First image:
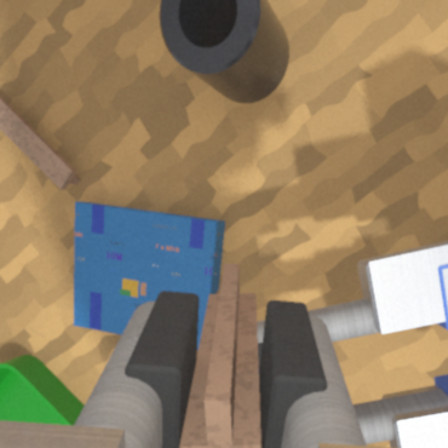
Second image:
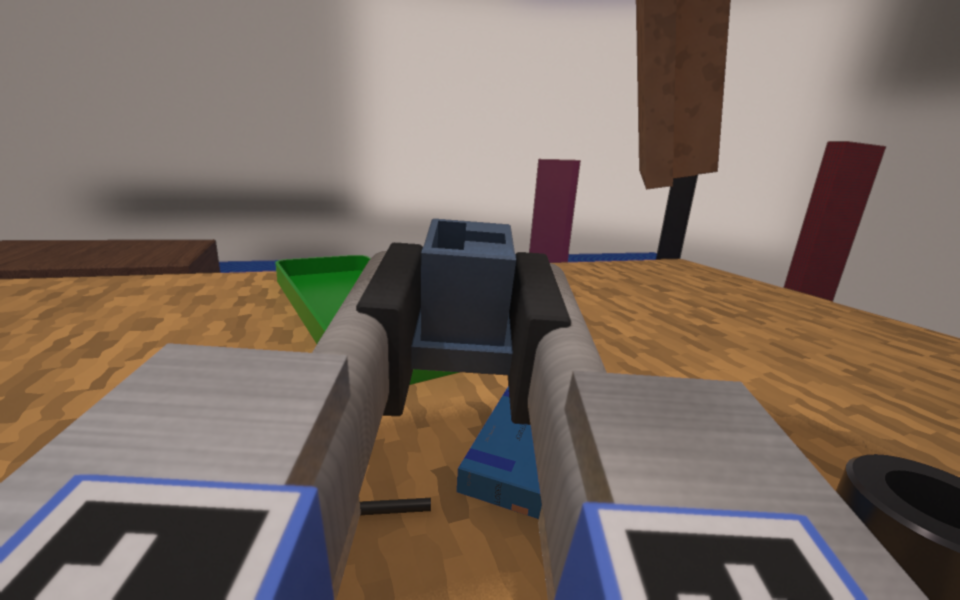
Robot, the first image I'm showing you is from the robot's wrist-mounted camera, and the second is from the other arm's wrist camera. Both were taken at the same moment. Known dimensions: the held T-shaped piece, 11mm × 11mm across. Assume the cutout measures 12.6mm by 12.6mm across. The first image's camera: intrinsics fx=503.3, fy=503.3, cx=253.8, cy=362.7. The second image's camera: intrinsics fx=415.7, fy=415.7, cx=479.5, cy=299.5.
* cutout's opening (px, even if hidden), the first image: [267, 404]
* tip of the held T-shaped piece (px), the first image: [232, 286]
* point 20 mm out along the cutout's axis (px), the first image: [265, 428]
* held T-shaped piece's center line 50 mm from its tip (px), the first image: [222, 402]
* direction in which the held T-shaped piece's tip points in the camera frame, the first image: [-0.01, -0.47, 0.88]
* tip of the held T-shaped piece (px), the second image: [677, 174]
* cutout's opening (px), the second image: [470, 235]
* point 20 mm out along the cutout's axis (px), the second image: [479, 113]
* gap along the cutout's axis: 13 mm
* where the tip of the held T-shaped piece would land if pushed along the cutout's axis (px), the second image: [654, 248]
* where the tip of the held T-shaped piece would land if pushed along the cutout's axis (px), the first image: [237, 284]
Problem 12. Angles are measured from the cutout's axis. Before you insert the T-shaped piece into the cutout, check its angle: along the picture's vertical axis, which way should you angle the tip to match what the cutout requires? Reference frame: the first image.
Down
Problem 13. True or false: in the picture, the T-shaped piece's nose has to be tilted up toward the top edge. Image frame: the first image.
False
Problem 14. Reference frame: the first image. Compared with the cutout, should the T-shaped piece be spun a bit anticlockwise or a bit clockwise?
anticlockwise
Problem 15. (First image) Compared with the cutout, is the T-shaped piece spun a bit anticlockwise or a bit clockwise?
clockwise
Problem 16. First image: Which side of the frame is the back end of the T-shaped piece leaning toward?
Right
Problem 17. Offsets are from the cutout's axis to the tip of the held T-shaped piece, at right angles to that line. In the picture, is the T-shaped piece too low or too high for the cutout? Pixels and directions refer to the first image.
It's too high in the picture.
